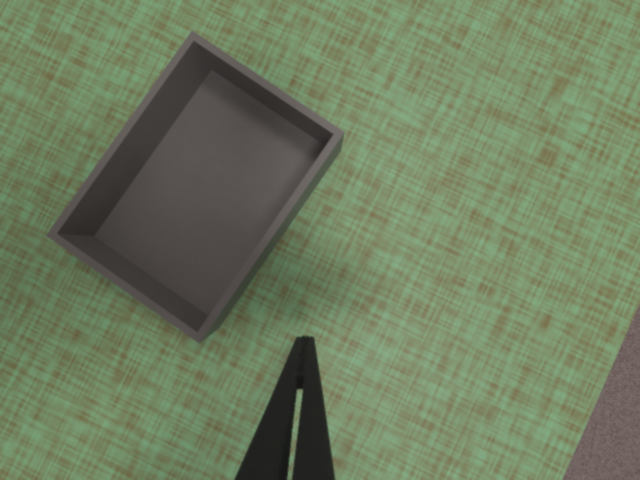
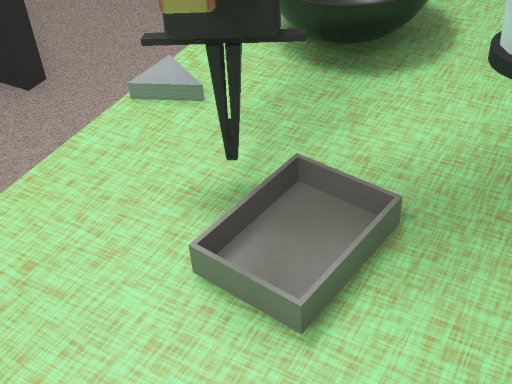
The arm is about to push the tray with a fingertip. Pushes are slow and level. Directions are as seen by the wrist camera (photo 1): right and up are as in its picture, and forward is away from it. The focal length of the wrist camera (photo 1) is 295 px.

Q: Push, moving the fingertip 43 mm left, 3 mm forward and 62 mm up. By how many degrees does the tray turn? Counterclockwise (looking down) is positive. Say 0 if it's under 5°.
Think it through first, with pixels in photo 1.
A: The push goes from [305, 341] to [224, 222].
In photo 1, it goes mostly up.
The center of mass is at [209, 191]. Projected to the push's height, it's at [200, 186].
The push's line passes through the center of mass.
Pushing up, through the center of mass, slides it with almost no turn.
Answer: 0

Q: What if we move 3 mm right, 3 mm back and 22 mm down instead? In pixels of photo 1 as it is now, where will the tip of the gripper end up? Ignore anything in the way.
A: [311, 386]

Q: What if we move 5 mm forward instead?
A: [305, 338]

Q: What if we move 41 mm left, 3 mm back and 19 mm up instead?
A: [225, 305]

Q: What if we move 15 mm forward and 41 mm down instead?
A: [306, 403]
